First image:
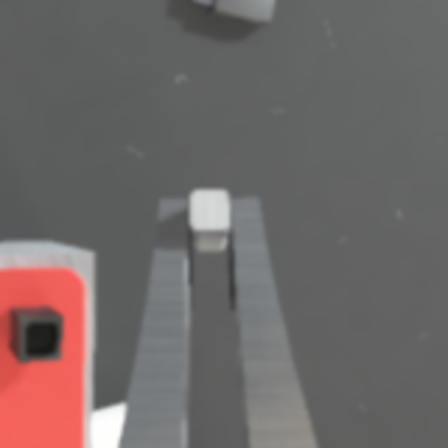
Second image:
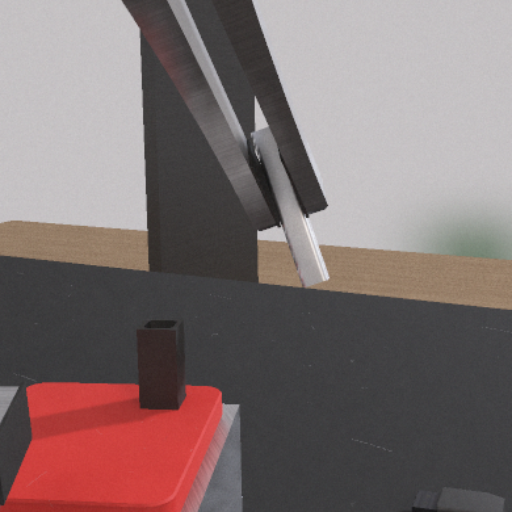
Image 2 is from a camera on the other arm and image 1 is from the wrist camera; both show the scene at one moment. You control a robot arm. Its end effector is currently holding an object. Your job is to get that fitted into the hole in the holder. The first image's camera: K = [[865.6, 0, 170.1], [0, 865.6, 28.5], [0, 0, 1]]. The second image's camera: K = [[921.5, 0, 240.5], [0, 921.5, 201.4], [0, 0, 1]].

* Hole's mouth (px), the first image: (41, 339)
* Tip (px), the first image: (210, 234)
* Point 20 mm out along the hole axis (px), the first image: (56, 353)
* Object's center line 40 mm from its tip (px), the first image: (209, 212)
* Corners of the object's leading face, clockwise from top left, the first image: (194, 219), (225, 218), (225, 250), (195, 250)
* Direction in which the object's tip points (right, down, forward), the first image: [0.04, 0.33, 0.94]
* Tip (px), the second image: (316, 282)
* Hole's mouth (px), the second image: (160, 324)
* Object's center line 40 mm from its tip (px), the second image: (267, 140)
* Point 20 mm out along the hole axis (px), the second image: (157, 245)
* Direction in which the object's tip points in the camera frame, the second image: [0.32, 0.95, -0.05]
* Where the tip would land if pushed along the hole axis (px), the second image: (316, 304)
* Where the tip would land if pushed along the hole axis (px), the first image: (202, 233)
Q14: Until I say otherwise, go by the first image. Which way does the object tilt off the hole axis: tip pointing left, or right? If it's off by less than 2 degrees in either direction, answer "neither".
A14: Right
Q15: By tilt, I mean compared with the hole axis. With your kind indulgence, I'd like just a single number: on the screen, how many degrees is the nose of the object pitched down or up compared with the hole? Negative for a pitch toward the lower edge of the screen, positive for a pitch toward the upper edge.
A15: -7.5°
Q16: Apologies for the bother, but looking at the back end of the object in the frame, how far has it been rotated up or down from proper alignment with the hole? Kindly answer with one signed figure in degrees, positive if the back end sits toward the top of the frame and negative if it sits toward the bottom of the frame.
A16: +7.5°
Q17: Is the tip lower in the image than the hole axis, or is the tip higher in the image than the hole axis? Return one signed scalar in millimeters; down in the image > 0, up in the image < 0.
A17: -22.2
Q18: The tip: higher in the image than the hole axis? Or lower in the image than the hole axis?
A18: Higher
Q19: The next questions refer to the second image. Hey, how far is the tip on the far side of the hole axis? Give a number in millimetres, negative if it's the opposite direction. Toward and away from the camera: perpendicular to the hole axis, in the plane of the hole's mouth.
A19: 16.4
